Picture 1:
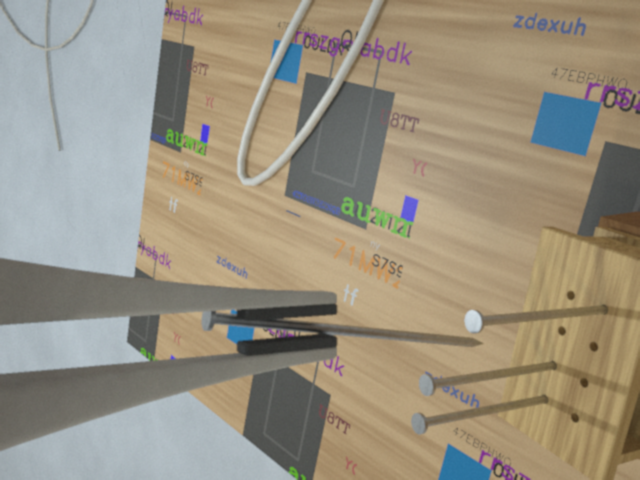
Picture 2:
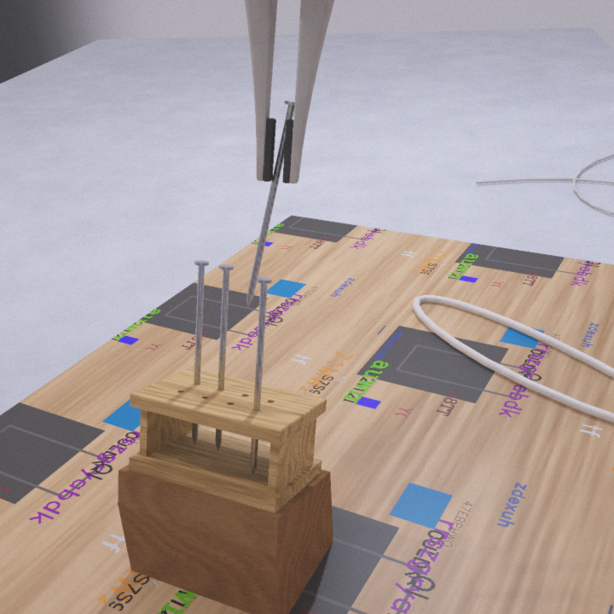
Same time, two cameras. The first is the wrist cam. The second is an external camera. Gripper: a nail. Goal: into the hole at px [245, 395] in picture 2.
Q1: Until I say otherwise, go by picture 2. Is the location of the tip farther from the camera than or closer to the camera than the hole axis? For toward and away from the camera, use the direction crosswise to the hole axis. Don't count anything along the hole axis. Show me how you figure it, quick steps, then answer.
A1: Picture 2: tip at (247, 306), hole at (245, 395)
Picture 1: tip at (482, 343), hole at (561, 330)
Let g be the gap along the axis, d the offset away from picture 2's camera, and s the offset to the right in picture 2
s ≈ -0.8 mm
In picture 2 it looks 30.7 mm out along the axis: 0.94 g + 0.34 d = 30.7
In picture 1 it looks 18.4 mm out along the axis: 0.63 g + 0.78 d = 18.4
Solving: g = 34.1 mm, d = -3.9 mm
Answer: Closer
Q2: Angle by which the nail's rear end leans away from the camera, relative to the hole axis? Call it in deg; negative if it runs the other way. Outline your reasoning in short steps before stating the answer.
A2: If it were straight, the nail would be seen about 76° from end-on
It's seen about 78° from end-on
Its rear end leans 78 - 76 = 2° farther from the camera, so its tip points closer to the camera
Answer: 2
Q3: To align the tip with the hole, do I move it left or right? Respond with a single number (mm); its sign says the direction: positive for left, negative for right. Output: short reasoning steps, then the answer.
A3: Tip at (247, 306), hole at (245, 395)
Gap along the axis ≈ 34.1 mm
Pushed straight in, it lands at (242, 399)
Its miss has a component of 2.3 px left
Scale that way ≈ 2.78 px/mm
Offset = 2.3 / 2.78 = 0.8 mm
Answer: -0.8
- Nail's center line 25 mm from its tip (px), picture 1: (399, 335)
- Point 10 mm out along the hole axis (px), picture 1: (537, 333)
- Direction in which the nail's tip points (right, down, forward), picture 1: [0.87, 0.15, 0.47]
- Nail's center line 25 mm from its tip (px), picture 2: (263, 236)
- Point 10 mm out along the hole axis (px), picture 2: (246, 369)
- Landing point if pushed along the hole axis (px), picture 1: (574, 332)
